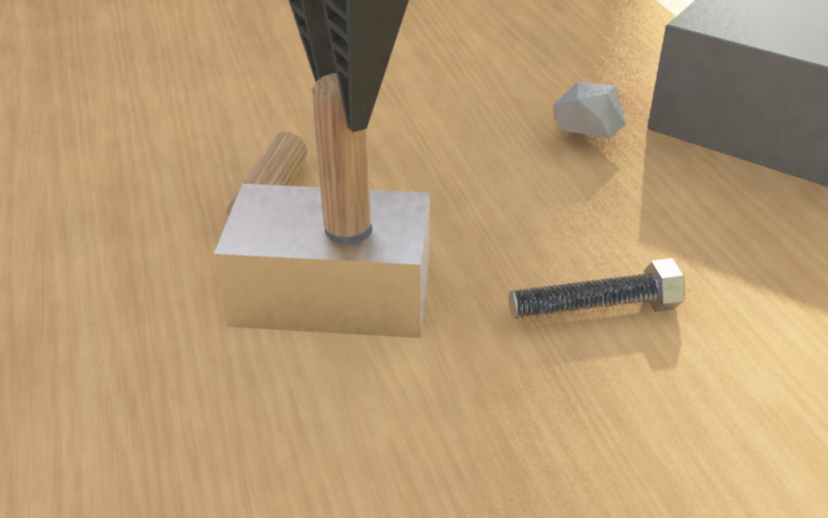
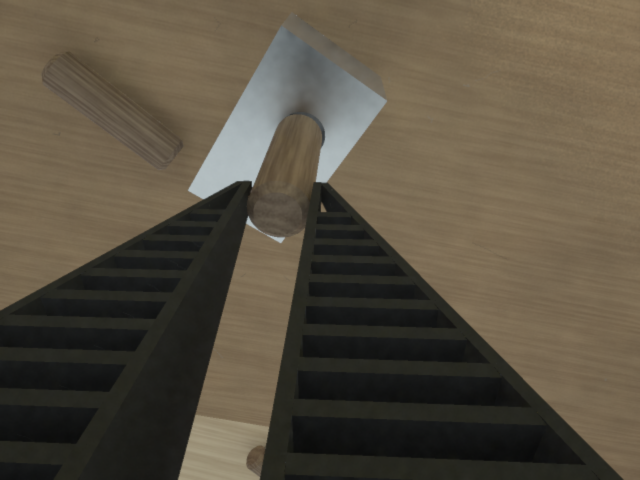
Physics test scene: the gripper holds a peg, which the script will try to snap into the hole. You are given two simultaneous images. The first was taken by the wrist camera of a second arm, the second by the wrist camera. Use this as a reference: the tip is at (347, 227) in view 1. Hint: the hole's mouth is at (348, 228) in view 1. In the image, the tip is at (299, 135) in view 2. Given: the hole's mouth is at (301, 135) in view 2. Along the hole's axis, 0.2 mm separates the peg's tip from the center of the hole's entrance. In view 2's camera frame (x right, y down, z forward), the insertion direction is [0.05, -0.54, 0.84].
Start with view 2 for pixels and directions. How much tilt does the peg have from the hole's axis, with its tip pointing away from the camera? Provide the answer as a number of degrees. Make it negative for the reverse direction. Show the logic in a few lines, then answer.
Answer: Tip at (299, 135)
50 mm back along its center line: (279, 207)
If it were straight, that would be at (281, 207)
The difference has a component of 1.4 px further from the camera
At about 3.57 px/mm, that's 1.4 / 3.57 = 0.4 mm
Its rear end leans asin(0.4 / 50) = 0° that way
=> 0
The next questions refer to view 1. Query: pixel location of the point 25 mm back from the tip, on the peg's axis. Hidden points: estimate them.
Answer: (343, 163)
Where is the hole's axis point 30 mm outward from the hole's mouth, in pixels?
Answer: (344, 151)
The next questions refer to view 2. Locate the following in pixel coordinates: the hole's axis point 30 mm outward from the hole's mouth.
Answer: (293, 172)
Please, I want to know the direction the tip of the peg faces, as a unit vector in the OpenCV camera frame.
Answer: [0.06, -0.54, 0.84]
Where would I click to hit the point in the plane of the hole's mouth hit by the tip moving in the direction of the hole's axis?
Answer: (299, 135)
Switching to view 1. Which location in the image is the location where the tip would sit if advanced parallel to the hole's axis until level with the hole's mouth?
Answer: (347, 227)
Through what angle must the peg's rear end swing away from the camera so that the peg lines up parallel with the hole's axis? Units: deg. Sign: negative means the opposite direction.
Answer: 0
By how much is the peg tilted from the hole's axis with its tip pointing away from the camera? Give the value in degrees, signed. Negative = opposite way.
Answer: 0
